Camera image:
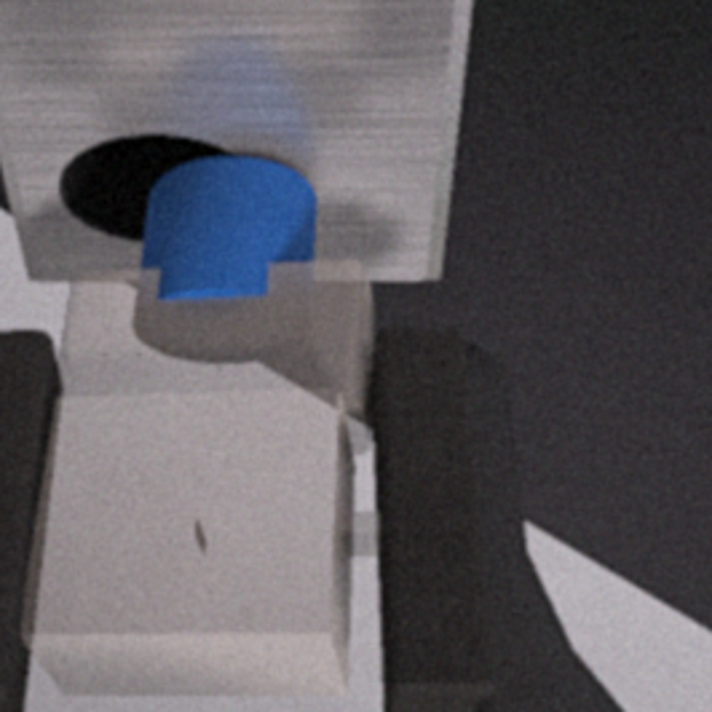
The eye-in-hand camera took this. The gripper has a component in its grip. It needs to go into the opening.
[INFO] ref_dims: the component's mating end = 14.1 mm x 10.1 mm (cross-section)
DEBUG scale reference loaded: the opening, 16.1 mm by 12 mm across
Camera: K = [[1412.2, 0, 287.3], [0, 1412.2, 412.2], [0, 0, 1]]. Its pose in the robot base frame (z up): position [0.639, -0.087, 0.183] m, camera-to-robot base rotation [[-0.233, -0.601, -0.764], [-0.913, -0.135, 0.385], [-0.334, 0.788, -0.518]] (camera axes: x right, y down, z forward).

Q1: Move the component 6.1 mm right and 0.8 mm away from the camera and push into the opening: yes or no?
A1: No. That move goes the wrong way. Swing the component's tail end 2 degrees right and 4 degrees towards the camera, pivoting on its tip. Twist it 7 degrees clockwise, as seen from its tail end. Move the component 6.1 mm left and 0.8 mm away from the camera. Then push it straight in.
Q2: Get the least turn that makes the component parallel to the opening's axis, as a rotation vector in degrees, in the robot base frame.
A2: [4, 3, 1]
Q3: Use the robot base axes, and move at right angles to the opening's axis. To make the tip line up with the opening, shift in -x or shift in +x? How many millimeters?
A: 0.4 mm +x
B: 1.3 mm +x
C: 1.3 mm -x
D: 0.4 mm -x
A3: B
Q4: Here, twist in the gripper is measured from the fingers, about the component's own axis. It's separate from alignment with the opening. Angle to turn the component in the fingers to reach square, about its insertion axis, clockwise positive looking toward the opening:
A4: +8°
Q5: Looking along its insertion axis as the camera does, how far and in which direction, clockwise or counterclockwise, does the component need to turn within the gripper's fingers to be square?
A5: It needs to turn 8° clockwise in the fingers.
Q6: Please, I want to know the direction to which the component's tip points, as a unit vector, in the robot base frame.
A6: [0.09, 0.27, -0.96]
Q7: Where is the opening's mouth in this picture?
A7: (159, 191)
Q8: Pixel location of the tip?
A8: (233, 195)
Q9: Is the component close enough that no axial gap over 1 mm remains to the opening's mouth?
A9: yes
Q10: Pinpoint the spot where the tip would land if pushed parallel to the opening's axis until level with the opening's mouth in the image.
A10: (233, 190)
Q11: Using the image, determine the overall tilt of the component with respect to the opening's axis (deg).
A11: 5
